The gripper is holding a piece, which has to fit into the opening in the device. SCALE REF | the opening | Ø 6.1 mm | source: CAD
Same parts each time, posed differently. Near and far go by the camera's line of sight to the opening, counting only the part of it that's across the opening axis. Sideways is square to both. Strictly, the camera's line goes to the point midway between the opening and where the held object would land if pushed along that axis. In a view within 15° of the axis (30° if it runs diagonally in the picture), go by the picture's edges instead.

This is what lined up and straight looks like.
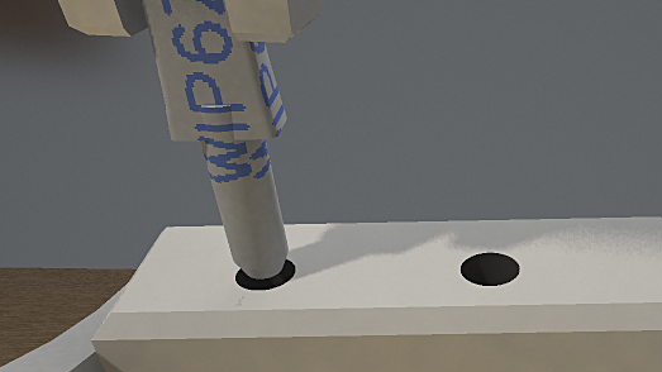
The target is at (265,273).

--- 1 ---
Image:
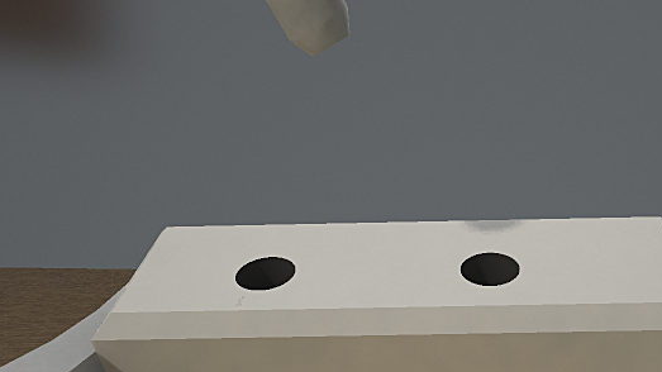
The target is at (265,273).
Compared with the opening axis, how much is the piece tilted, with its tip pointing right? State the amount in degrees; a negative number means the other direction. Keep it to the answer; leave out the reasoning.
22
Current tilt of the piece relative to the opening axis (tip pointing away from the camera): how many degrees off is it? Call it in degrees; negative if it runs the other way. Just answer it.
-18

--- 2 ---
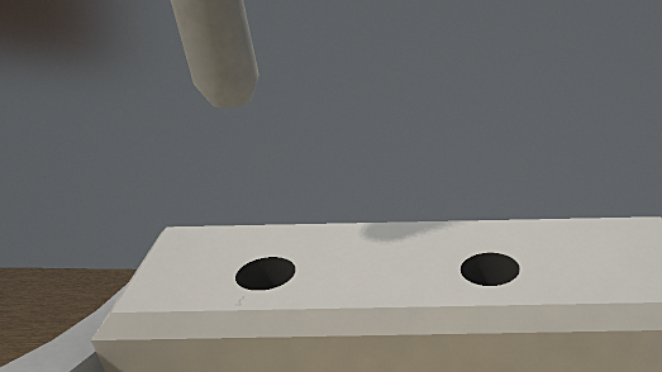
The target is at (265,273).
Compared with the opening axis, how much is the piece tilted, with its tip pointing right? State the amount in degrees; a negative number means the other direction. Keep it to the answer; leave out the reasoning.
0
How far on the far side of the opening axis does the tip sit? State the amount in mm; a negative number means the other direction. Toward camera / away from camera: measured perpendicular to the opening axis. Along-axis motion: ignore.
1.1
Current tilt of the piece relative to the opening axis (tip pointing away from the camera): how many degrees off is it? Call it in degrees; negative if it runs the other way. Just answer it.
2

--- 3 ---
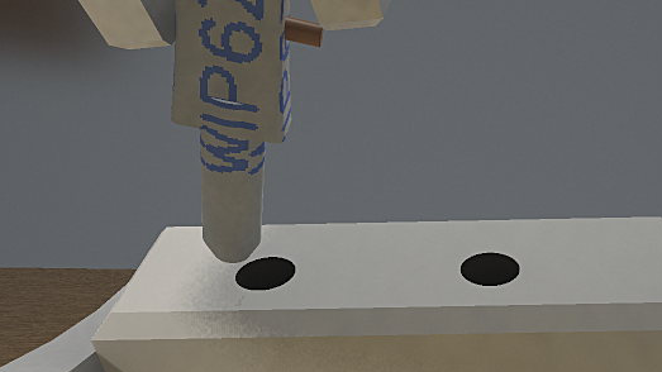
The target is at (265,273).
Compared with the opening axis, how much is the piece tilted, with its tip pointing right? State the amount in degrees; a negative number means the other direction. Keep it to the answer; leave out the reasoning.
-12
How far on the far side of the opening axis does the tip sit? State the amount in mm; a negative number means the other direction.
1.8
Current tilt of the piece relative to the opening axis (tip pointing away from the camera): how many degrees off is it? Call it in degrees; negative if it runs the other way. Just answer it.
11

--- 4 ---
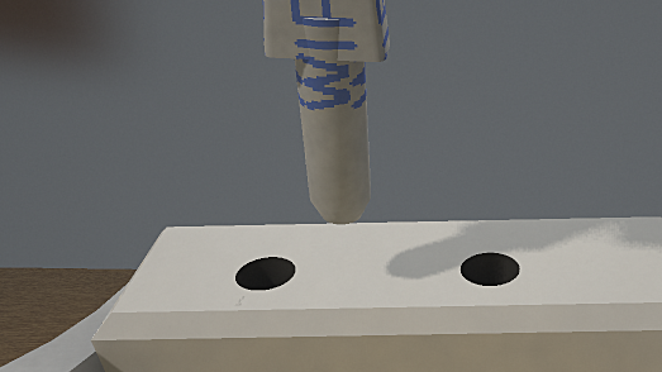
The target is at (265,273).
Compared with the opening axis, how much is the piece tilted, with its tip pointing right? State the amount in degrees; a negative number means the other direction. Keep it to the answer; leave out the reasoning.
-3
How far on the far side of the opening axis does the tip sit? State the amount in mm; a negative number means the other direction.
-4.7
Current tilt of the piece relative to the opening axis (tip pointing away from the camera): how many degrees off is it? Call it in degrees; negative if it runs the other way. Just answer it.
2

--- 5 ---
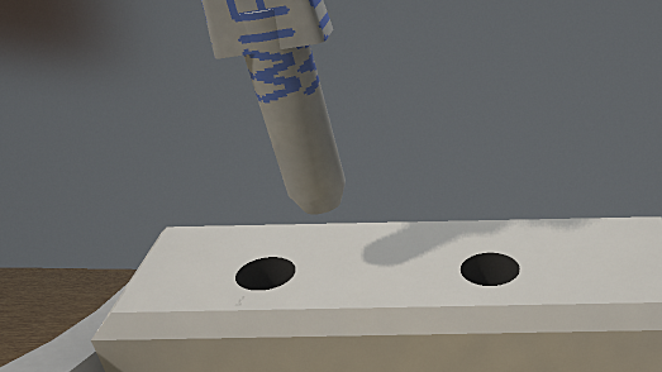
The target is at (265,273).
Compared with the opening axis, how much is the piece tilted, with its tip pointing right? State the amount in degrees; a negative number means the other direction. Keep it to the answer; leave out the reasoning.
6
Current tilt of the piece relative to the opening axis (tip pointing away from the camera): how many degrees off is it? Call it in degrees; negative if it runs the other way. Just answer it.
-5

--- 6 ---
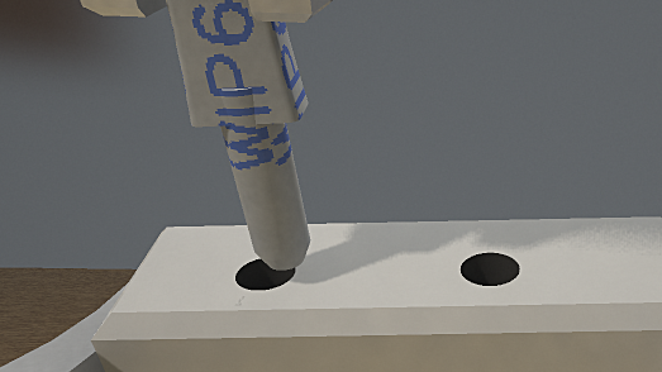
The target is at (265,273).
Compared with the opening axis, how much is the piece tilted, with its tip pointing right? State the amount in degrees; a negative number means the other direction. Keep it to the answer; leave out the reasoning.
1
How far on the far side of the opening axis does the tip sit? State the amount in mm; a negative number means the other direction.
-1.5
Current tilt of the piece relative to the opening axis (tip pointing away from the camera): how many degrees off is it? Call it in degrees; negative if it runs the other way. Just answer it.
-2

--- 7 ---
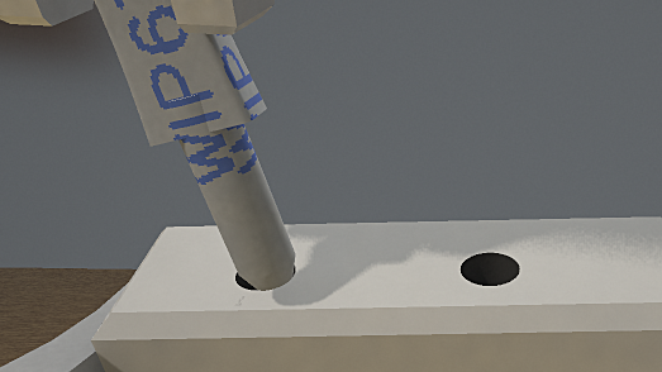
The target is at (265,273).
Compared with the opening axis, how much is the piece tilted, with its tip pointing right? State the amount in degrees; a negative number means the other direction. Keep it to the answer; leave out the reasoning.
9
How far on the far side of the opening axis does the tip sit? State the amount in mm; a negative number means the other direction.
-5.3
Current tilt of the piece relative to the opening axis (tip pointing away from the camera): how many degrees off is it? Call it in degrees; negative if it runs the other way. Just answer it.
-12
